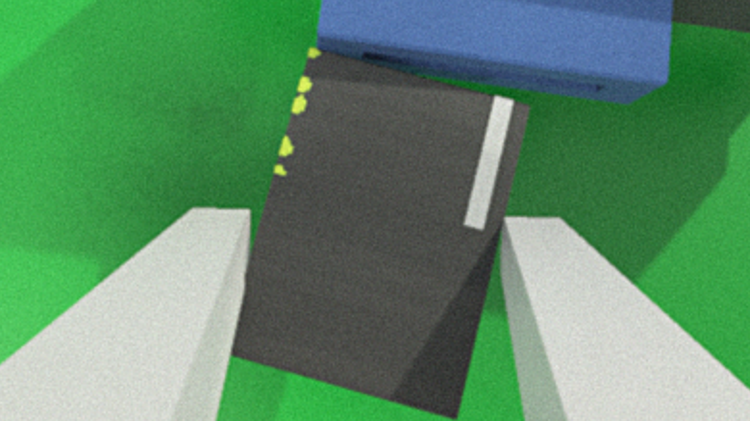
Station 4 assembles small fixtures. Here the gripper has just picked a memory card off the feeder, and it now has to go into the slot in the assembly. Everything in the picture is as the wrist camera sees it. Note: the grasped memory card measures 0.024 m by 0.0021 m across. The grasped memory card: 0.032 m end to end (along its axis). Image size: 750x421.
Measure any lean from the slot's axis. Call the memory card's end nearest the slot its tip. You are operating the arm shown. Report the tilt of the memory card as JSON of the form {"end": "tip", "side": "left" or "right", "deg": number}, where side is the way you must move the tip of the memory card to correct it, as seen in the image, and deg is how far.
{"end": "tip", "side": "left", "deg": 8}
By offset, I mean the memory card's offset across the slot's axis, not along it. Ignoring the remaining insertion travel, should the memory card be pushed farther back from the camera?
Yes.
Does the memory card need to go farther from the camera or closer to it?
Farther from the camera, by 1.8 mm.
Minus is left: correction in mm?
6.6 mm
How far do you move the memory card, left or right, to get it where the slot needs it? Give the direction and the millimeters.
6.6 mm right
